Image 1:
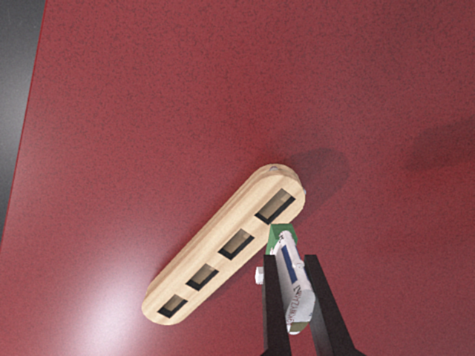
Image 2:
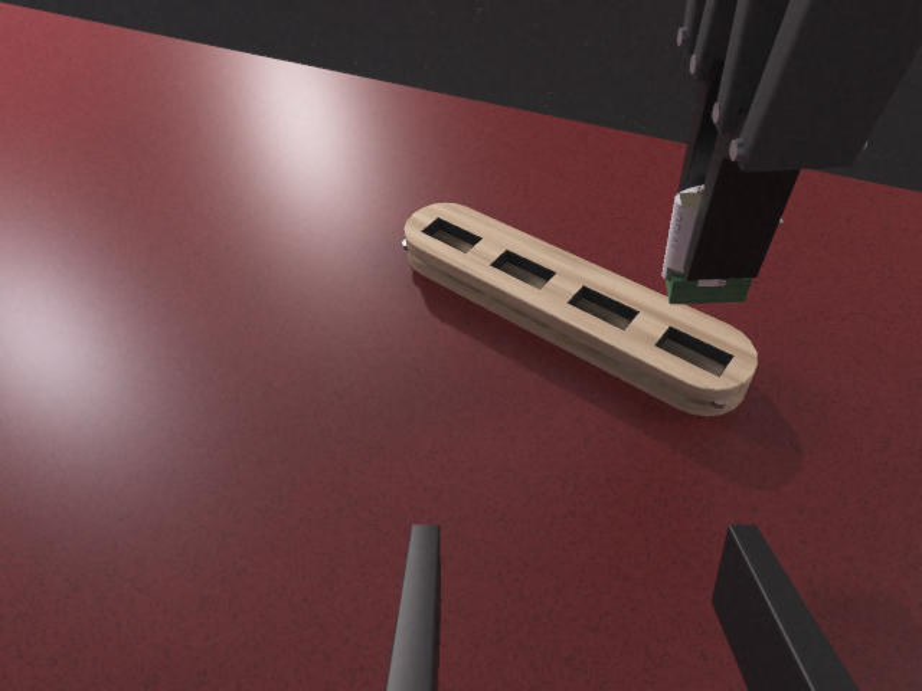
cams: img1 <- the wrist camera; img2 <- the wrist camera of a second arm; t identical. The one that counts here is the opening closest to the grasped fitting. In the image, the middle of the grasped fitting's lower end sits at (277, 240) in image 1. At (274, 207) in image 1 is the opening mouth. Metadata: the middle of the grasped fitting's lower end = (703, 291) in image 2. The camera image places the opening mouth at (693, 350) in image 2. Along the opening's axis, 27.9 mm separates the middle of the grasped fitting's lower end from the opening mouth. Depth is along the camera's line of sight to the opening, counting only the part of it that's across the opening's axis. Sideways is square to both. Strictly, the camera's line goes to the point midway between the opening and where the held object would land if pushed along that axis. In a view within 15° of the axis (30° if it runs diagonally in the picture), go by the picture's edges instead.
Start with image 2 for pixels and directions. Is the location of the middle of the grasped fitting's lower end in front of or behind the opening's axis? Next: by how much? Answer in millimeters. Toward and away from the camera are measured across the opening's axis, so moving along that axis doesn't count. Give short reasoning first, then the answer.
Image 2: tip at (703, 291), opening at (693, 350)
Image 1: tip at (277, 240), opening at (274, 207)
Let g be the gap along the axis, d the offset away from image 2's camera, and s the offset to the right in image 2
s ≈ -2.5 mm
In image 2 it looks 19.3 mm out along the axis: 0.67 g + 0.74 d + 0.01 s = 19.3
In image 1 it looks 16.6 mm out along the axis: 0.55 g - 0.51 d - 0.66 s = 16.6
Solving: g = 27.9 mm, d = 0.8 mm
Answer: behind, 0.8 mm
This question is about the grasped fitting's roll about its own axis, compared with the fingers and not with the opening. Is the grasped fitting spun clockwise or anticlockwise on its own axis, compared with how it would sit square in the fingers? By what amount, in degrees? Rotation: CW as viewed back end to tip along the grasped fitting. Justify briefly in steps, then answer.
Across its tip, its midline runs from (668, 292) to (739, 289)
Square in the fingers, that would run from (668, 294) to (739, 287)
So it's rolled about 4° clockwise
Answer: clockwise, 4°
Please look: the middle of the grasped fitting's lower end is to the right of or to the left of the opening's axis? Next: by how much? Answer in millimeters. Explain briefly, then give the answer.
Tip at (703, 291), opening at (693, 350)
Gap along the axis ≈ 27.9 mm
Pushed straight in, it lands at (687, 347)
Its miss has a component of 7.4 px to the left
Scale that way ≈ 2.98 px/mm
Offset = 7.4 / 2.98 = 2.5 mm
Answer: left, 2.5 mm
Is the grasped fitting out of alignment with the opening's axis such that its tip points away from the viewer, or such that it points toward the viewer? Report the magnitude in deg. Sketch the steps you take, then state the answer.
Tip at (703, 291)
10 mm back along its center line: (708, 270)
If it were straight, that would be at (710, 268)
The difference has a component of 2.6 px toward the viewer
At about 2.16 px/mm, that's 2.6 / 2.16 = 1.2 mm
Its back end leans asin(1.2 / 10) = 7° that way, so its tip points away from the viewer
Answer: away, 7°
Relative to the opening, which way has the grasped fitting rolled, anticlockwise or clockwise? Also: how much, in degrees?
anticlockwise, 35°
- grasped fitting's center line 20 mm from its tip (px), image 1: (286, 270)
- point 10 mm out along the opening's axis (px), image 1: (276, 217)
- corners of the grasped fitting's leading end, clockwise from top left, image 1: (270, 223), (290, 223), (283, 255), (265, 256)
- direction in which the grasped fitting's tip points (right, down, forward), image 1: [-0.10, -0.51, 0.85]
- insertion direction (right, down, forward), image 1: [0.00, -0.45, 0.89]
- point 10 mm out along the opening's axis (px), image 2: (699, 331)
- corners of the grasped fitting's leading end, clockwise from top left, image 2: (666, 280), (736, 277), (742, 302), (670, 304)
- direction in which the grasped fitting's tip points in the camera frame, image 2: [0.13, 0.57, 0.81]
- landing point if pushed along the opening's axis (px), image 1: (271, 210)
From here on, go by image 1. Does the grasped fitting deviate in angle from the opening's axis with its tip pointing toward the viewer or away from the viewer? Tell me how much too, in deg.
toward, 5°
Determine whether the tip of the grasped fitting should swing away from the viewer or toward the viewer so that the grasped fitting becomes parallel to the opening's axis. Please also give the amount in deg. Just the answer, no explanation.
away, 5°
